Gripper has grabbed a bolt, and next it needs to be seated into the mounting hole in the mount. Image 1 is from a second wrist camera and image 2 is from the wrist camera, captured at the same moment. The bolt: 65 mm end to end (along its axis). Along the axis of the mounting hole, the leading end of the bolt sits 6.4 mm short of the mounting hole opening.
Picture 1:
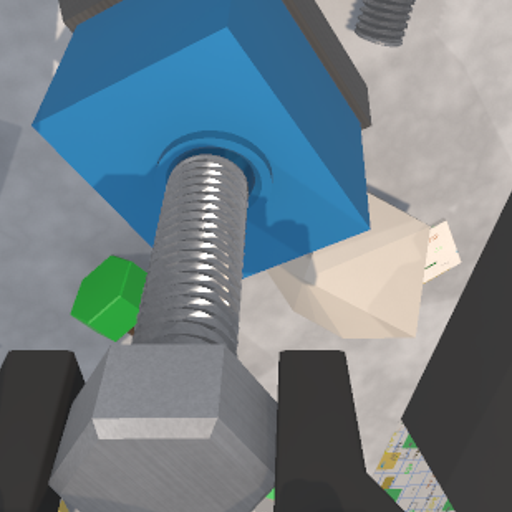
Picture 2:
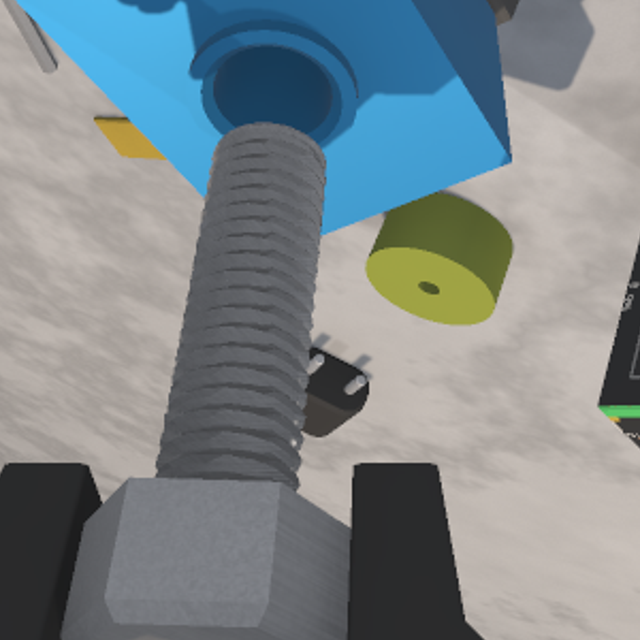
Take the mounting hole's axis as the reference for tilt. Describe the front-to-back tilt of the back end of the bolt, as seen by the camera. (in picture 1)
Leaning toward the camera
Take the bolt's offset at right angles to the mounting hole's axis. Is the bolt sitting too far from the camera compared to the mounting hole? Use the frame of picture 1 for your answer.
No
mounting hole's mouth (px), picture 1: x=213, y=183
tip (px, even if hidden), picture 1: x=208, y=186
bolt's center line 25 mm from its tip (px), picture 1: x=195, y=274
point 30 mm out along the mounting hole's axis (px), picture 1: x=198, y=298
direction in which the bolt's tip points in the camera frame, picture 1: [-0.02, -0.55, 0.83]
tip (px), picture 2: x=270, y=159
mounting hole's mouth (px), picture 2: x=271, y=101
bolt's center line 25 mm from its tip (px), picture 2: x=250, y=312
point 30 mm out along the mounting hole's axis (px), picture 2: x=247, y=262
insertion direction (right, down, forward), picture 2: [0.01, -0.71, 0.71]
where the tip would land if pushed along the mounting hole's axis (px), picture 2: x=275, y=129
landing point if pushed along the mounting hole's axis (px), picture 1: x=211, y=164
